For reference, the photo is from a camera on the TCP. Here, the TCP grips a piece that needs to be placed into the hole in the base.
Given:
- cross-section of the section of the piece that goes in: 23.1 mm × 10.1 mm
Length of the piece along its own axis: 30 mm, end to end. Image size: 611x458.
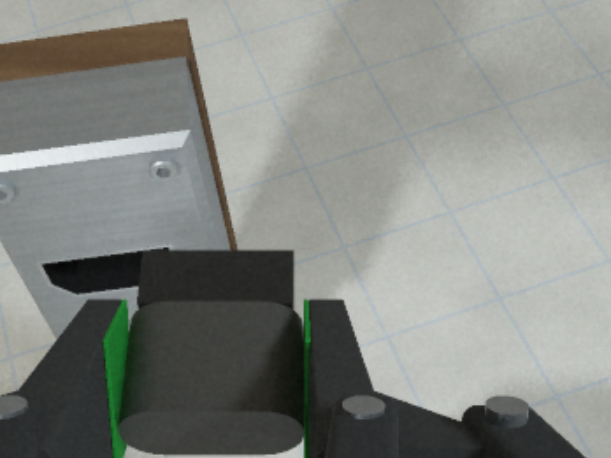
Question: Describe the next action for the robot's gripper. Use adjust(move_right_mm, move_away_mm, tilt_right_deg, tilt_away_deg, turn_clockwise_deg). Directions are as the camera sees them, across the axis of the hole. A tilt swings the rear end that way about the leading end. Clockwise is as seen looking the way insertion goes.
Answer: adjust(-18.4, 24.5, 6, 2, -5)
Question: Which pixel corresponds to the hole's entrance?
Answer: (112, 272)
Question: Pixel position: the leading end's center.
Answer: (220, 269)
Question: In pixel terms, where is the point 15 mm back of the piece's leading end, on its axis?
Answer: (216, 348)
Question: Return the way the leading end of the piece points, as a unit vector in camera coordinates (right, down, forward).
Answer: [0.00, -0.83, 0.55]
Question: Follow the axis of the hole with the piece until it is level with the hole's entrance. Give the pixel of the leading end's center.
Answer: (213, 181)
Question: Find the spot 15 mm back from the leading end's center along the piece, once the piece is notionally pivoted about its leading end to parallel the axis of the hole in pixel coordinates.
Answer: (226, 350)
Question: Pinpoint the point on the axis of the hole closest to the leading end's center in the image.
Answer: (111, 355)
